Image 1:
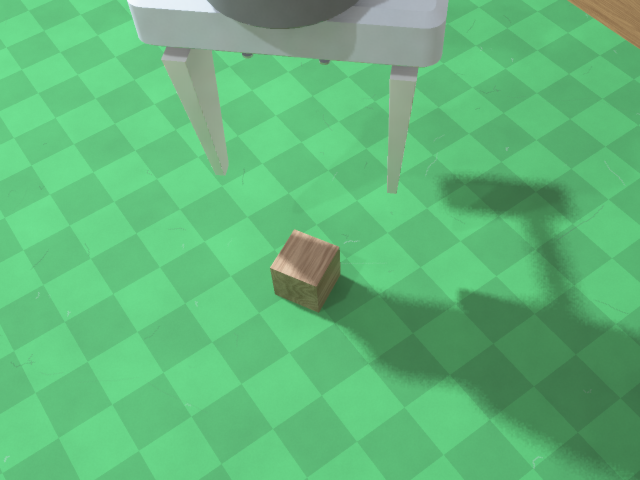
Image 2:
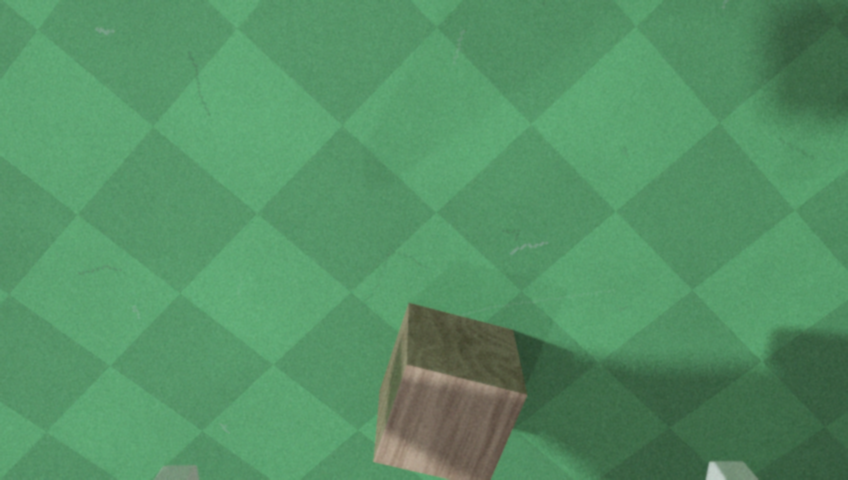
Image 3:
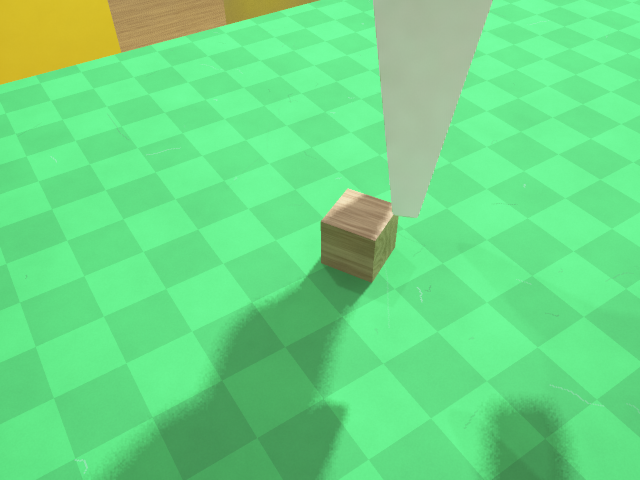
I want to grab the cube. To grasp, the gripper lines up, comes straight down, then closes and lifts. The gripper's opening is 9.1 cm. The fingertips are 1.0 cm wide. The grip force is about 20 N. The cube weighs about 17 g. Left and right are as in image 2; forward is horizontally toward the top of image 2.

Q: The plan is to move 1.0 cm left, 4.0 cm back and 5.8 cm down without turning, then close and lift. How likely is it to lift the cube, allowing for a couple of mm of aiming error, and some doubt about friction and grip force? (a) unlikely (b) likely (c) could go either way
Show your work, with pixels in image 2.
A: Open fingertips: (242, 445) and (572, 442)
Their height above the table: 1.6 cm
Way in: clear.
The fingers overlap it by 1.5 cm from their tips.
They meet a corner or a slope.
That's too steep for friction to hold.
Answer: a
